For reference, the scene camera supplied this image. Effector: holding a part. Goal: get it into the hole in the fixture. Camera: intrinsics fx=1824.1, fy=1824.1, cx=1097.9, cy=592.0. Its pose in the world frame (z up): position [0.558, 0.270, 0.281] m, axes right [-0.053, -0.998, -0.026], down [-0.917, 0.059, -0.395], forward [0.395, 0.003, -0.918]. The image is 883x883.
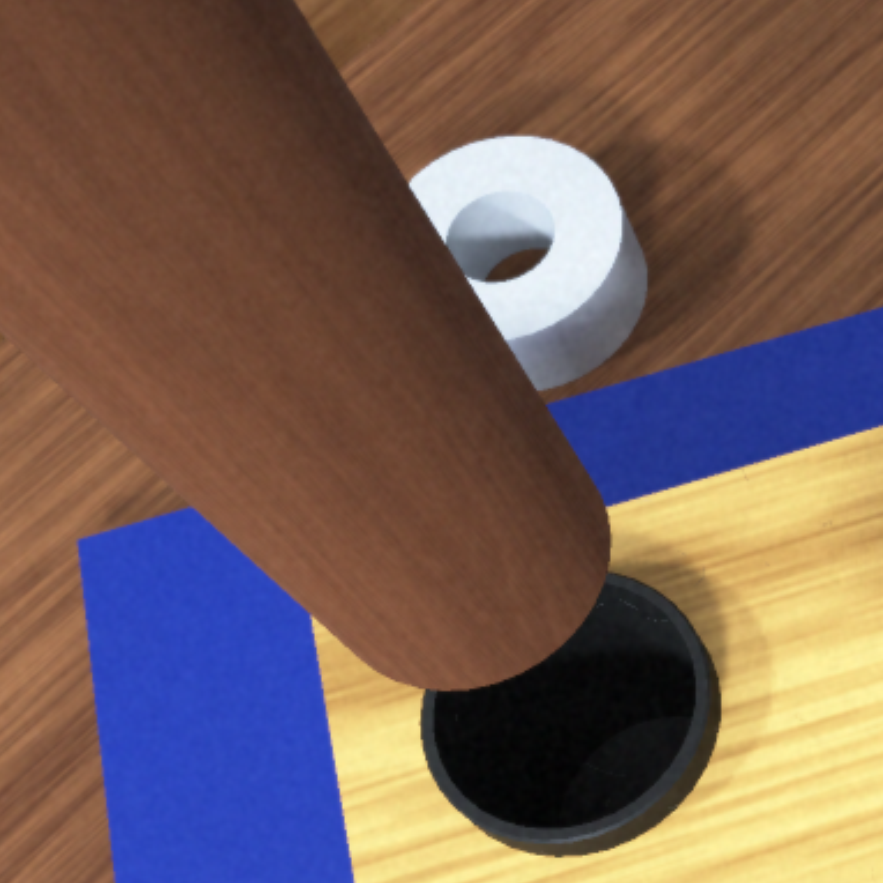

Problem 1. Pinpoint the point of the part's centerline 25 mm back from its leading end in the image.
(376, 445)

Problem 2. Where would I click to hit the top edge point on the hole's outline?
(579, 581)

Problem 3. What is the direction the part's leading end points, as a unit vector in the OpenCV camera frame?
[0.03, 0.39, 0.92]

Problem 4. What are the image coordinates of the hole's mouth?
(564, 701)

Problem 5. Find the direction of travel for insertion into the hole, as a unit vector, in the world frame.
[0.00, 0.00, -1.00]

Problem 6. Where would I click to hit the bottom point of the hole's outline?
(549, 828)

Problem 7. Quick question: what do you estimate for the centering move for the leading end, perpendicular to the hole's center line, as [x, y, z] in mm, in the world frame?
[-3.4, 0.1, 0.0]

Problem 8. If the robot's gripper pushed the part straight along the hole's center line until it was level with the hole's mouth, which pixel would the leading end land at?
(567, 675)

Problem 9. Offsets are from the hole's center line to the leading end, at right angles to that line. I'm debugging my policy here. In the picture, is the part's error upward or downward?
Upward

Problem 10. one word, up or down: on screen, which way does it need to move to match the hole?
down

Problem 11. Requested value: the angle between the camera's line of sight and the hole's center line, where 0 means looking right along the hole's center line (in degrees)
26

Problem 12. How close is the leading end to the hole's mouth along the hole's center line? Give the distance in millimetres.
35.5 mm

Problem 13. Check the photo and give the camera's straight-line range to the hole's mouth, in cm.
23.4 cm

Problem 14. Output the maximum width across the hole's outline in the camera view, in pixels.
272

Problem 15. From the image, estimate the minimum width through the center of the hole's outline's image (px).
236

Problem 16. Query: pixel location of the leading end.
(468, 556)

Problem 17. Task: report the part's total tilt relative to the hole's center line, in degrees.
0
